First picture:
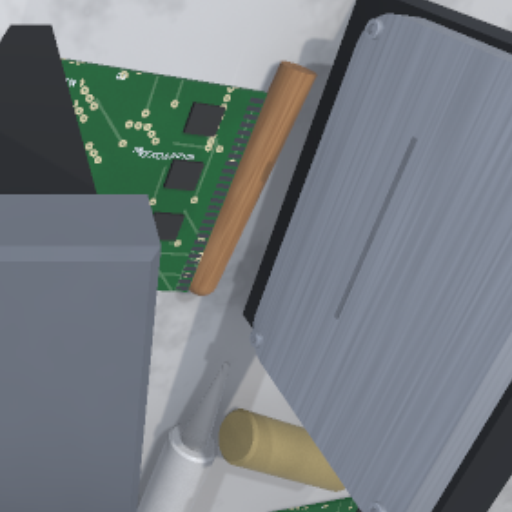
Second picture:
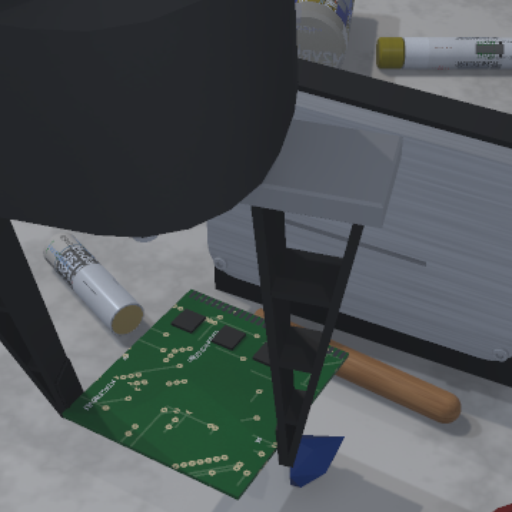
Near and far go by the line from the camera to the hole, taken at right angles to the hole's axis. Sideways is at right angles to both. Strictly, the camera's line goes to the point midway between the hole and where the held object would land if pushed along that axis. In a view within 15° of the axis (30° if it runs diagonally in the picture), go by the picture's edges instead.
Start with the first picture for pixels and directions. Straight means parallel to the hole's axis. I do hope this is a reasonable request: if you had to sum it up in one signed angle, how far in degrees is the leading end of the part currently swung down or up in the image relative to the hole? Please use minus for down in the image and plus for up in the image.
-2°

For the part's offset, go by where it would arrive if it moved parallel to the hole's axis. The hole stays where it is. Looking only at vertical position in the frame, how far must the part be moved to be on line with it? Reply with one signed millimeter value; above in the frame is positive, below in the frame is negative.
-7 mm

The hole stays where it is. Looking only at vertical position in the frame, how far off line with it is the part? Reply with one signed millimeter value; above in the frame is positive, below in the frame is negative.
+7 mm

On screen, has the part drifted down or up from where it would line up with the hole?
Up

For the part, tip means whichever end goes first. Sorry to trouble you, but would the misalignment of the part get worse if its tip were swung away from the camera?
Yes

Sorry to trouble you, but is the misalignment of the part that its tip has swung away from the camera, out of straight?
Yes

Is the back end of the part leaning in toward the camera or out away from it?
toward

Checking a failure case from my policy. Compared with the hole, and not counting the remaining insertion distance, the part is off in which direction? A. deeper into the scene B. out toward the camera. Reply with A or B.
B
